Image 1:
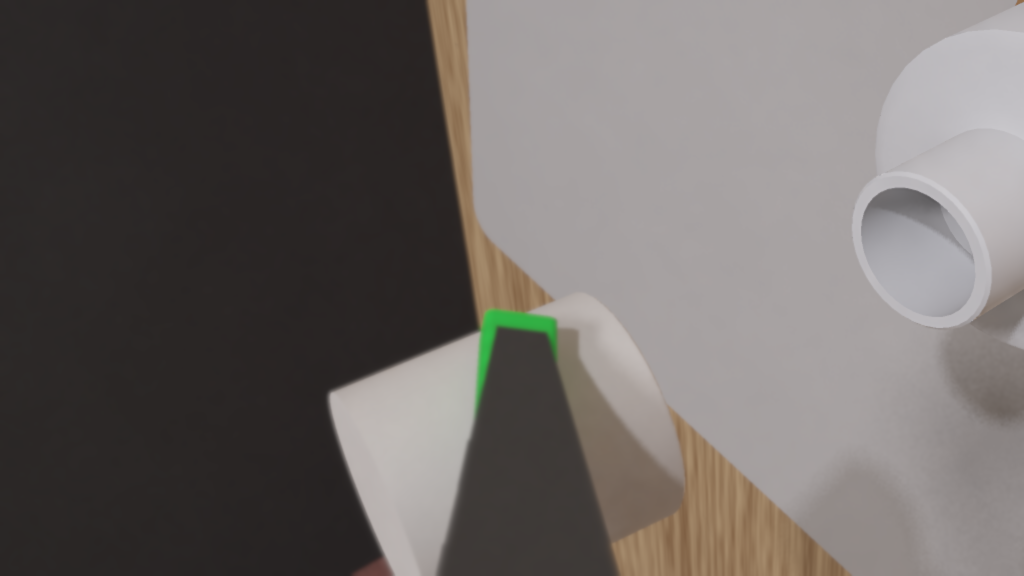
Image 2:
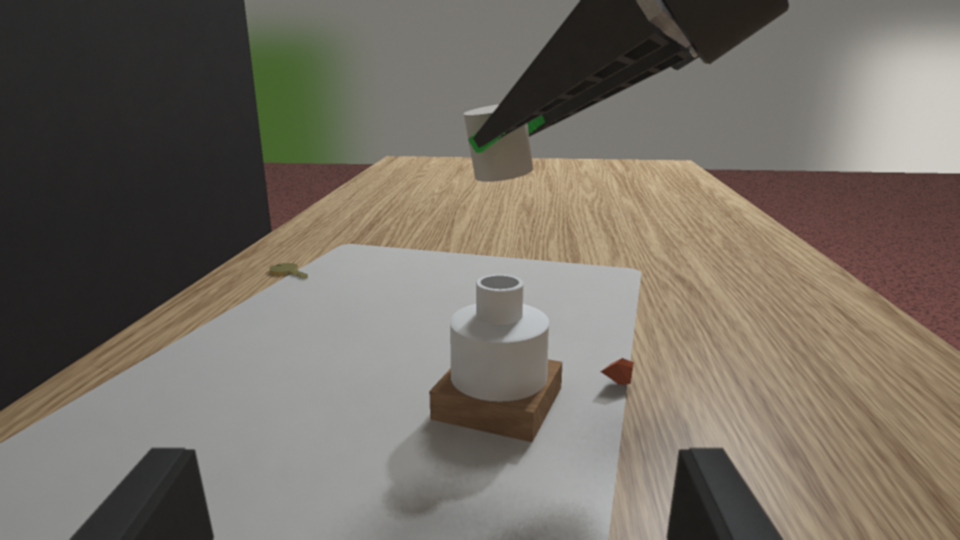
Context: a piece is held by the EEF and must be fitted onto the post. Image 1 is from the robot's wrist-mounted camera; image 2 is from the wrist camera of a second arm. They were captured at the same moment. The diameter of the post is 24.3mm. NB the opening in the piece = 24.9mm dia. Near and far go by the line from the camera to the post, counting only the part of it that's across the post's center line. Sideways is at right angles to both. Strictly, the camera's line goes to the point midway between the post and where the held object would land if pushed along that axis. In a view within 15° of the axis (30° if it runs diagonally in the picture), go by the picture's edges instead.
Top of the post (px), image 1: (915, 253)
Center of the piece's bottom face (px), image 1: (621, 402)
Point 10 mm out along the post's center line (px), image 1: (866, 280)
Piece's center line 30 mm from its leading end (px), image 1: (390, 505)
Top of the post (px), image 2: (499, 282)
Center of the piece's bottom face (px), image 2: (504, 174)
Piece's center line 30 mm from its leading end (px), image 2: (494, 111)
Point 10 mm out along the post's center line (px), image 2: (499, 263)
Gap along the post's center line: 54.6 mm
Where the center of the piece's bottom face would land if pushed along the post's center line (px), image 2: (503, 279)
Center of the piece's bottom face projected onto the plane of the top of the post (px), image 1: (926, 232)
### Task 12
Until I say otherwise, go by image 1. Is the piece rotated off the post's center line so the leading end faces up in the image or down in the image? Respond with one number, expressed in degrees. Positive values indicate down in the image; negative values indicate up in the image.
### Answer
5
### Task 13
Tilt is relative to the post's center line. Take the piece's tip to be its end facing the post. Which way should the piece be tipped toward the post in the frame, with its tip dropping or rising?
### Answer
rising
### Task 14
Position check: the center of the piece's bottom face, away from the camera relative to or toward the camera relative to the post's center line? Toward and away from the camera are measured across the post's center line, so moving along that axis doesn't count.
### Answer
Toward
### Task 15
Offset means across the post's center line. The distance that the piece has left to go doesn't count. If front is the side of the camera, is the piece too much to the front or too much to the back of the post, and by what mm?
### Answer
Too much to the front, 3.9 mm.
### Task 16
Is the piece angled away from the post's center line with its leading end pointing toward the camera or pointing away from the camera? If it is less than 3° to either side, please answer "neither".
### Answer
Toward
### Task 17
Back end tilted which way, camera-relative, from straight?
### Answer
Away from the camera.
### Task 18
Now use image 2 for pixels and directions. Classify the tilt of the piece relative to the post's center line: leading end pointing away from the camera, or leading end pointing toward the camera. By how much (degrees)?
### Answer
Away, 2°
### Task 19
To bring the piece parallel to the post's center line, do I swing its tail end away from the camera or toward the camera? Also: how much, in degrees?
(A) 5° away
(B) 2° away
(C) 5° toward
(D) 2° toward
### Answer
B
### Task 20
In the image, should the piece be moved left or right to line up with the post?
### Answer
Left
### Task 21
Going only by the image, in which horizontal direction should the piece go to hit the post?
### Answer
Leftward
